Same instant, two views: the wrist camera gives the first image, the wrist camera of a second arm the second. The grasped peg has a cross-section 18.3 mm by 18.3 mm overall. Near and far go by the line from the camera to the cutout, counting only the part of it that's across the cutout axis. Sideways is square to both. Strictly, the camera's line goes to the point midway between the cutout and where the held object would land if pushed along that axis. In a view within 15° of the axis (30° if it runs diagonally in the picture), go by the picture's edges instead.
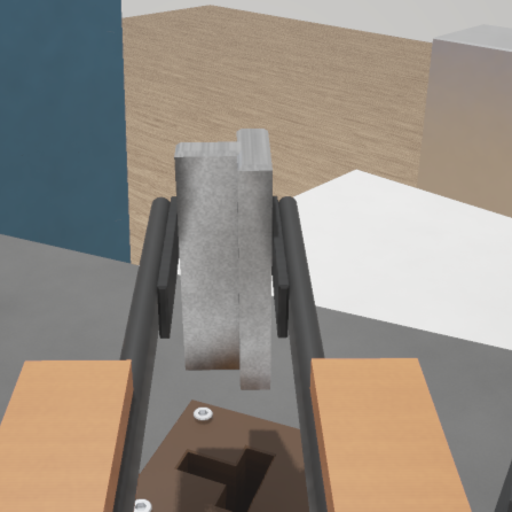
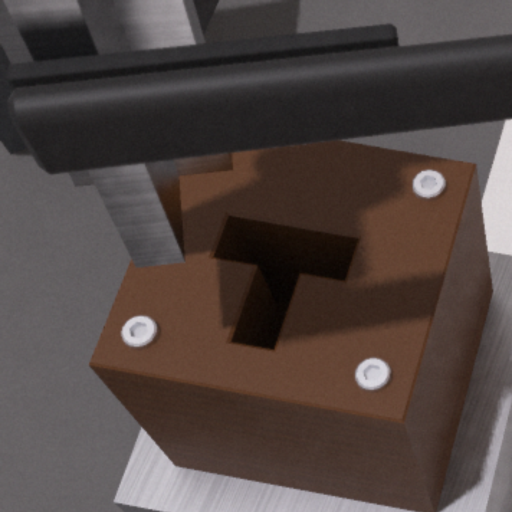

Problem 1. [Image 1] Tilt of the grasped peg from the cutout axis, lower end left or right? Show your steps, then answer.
Lower end at (227, 364)
50 mm back along its center line: (222, 161)
If it were straight, that would be at (230, 153)
The difference has a component of 7.4 px left
At about 5.08 px/mm, that's 7.4 / 5.08 = 1.5 mm
Its rear end leans asin(1.5 / 50) = 2° that way, so its lower end points right
Answer: Right
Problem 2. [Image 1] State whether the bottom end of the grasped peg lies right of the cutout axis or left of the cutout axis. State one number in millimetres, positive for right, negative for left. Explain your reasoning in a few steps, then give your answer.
Lower end at (227, 364), cutout at (220, 470)
Gap along the axis ≈ 21.7 mm
Pushed straight in, it lands at (226, 443)
Its miss has a component of 5.1 px right
Scale that way ≈ 4.39 px/mm
Offset = 5.1 / 4.39 = 1.2 mm
Answer: +1.2
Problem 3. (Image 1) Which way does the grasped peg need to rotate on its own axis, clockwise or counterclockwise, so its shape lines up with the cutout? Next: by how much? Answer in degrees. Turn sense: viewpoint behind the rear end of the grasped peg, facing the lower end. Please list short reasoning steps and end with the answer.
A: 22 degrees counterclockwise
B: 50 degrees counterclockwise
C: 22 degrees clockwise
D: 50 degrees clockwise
Across its lower end, its midline runs from (190, 365) to (264, 364)
Matched to the cutout, that would run from (193, 355) to (262, 373)
So it's rolled about 22° counterclockwise
Answer: C
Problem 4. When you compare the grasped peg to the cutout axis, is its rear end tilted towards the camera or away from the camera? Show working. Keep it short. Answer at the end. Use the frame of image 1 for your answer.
If it were straight, the grasped peg would be seen about 54° from end-on
It's seen about 50° from end-on
Its rear end leans 54 - 50 = 4° towards the camera, so its lower end points away from the camera
Answer: Towards
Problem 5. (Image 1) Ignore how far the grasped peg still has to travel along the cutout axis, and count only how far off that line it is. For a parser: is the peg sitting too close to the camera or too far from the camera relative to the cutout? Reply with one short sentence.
It is too far from the camera.
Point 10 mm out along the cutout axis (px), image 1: (221, 434)
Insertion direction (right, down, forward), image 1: [-0.01, 0.93, 0.36]
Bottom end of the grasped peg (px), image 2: (158, 202)
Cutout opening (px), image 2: (272, 283)
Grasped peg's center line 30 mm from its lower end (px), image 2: (92, 45)
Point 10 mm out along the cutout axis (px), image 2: (255, 247)
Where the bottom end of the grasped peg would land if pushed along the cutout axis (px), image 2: (206, 286)
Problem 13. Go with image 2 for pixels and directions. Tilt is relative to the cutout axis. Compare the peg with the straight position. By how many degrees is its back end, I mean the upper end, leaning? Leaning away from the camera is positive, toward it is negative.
-3°
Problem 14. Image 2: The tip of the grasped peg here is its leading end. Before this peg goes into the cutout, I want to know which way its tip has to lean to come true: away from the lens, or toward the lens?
Toward the lens
